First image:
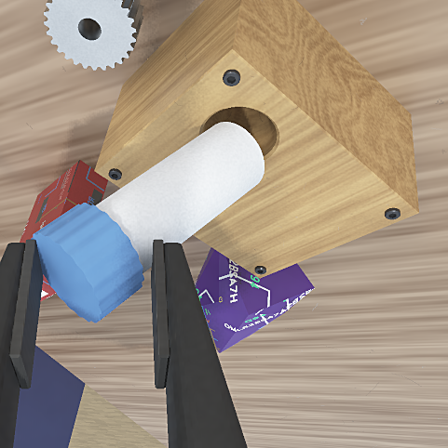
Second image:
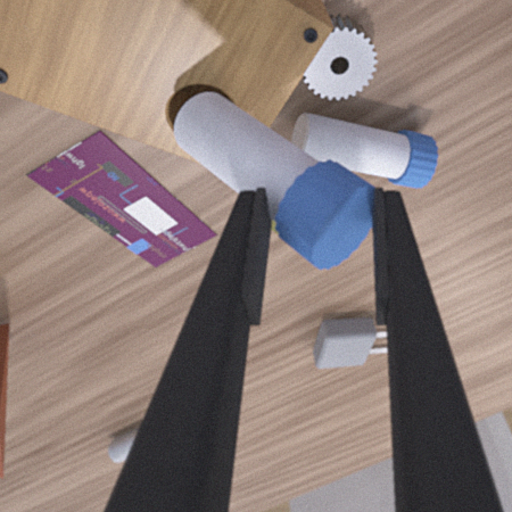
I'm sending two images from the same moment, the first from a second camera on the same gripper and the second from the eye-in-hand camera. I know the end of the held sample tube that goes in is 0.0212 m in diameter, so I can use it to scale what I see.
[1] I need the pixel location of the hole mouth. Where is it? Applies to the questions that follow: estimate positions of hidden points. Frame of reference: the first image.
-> (238, 138)

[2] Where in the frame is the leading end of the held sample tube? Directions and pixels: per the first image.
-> (236, 154)

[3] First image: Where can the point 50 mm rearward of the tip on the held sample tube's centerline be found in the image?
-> (110, 246)

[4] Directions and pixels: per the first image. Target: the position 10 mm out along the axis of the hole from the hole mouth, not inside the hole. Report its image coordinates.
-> (234, 162)

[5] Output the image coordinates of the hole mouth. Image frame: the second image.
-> (202, 115)

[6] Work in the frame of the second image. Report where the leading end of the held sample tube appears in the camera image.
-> (201, 122)

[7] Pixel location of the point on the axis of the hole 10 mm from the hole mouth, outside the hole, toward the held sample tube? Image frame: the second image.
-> (203, 132)

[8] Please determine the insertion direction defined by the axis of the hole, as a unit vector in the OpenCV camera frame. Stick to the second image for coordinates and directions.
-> [-0.21, -0.70, 0.68]

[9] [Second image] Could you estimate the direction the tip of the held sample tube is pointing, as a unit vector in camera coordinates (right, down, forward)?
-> [-0.73, -0.53, 0.44]

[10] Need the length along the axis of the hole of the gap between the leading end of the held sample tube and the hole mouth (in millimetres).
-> 5.6 mm

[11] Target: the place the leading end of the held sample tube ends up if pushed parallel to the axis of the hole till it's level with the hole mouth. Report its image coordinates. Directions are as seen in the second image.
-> (201, 112)

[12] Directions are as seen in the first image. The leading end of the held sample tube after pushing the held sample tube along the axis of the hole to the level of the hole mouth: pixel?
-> (238, 141)

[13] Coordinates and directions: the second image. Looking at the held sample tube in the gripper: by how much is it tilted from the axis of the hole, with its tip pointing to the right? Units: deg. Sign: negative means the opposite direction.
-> -34

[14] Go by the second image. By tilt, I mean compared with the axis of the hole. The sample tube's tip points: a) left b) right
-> a

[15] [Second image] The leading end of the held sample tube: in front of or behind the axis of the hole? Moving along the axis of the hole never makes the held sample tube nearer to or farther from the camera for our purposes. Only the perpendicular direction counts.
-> in front

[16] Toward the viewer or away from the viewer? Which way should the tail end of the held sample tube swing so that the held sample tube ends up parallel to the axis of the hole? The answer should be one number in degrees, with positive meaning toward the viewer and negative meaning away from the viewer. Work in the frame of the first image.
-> -6

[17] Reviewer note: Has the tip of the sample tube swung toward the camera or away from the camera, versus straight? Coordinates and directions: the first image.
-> The tip has swung 6° away from the camera.

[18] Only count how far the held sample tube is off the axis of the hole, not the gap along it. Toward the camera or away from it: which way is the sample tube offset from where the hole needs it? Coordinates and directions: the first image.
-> Away

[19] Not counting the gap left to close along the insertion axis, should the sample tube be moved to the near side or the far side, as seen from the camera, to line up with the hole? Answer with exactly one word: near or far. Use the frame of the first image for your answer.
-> near
